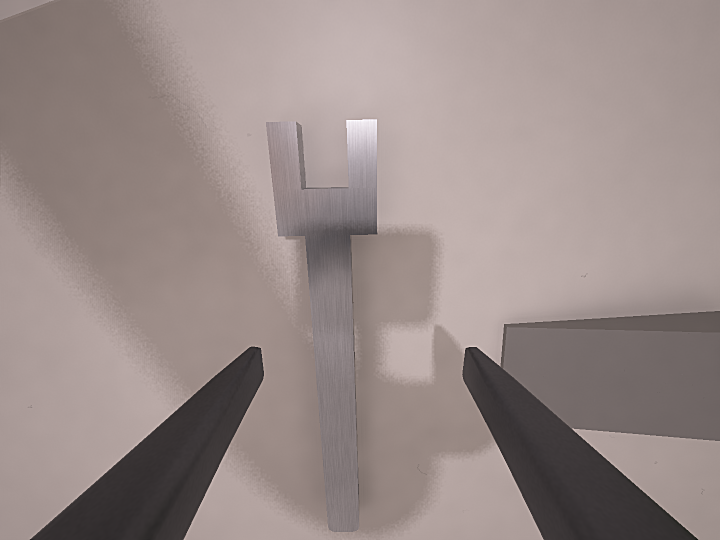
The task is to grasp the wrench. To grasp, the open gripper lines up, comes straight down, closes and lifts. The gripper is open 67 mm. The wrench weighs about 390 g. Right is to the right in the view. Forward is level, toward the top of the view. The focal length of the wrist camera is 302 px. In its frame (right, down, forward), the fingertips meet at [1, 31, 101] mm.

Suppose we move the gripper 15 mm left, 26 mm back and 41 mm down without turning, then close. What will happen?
It's held firmly, and lifts cleanly.
